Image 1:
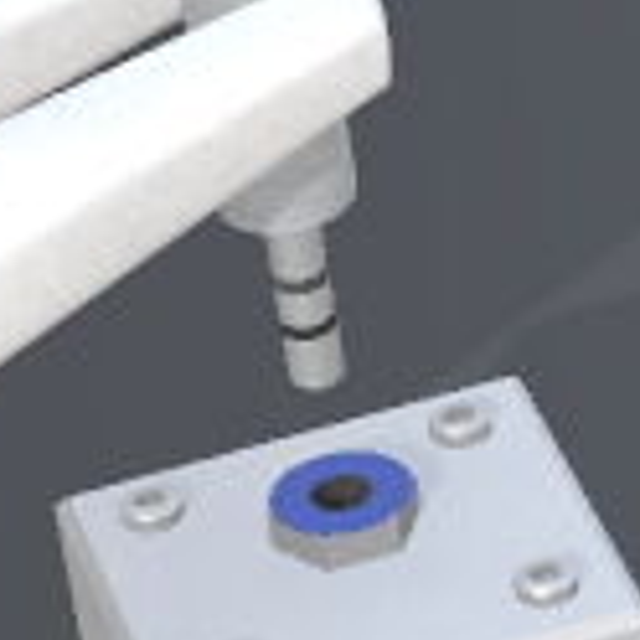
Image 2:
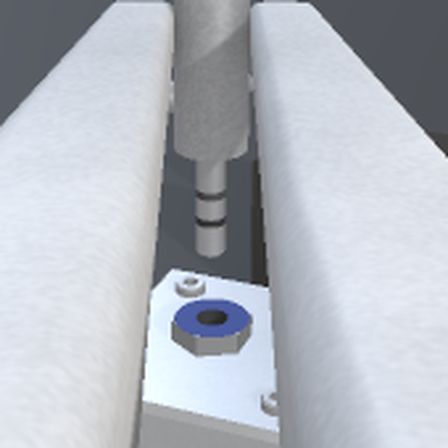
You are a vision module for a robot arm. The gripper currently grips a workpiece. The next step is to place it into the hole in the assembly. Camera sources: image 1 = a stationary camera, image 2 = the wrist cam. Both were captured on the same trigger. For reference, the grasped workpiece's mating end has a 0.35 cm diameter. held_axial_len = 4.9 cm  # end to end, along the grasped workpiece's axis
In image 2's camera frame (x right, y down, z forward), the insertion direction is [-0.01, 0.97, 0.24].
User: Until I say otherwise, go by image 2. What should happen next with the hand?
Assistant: It's lined up and straight, so push it straight in.
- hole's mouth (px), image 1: [340, 493]
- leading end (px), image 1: [318, 380]
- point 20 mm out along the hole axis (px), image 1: [296, 232]
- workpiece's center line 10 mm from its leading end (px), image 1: [296, 248]
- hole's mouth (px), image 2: [212, 317]
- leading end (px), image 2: [210, 253]
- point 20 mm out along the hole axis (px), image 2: [213, 167]
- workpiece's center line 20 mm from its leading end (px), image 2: [211, 99]
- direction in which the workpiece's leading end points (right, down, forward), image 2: [-0.01, 0.97, 0.24]
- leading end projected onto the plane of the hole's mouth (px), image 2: [209, 317]
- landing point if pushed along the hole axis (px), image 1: [337, 491]
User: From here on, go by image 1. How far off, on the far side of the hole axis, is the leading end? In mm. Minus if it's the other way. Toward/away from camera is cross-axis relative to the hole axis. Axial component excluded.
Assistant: 0
